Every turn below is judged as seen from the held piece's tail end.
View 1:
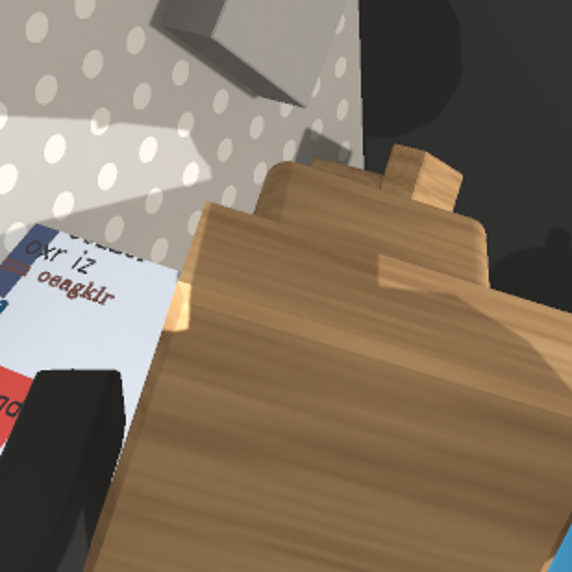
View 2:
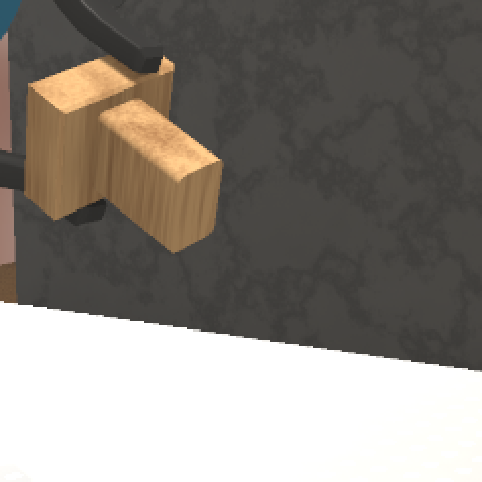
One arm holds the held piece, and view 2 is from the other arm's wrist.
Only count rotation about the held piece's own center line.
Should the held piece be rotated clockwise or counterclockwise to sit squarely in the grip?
Counterclockwise
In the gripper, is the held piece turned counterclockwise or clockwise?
Clockwise
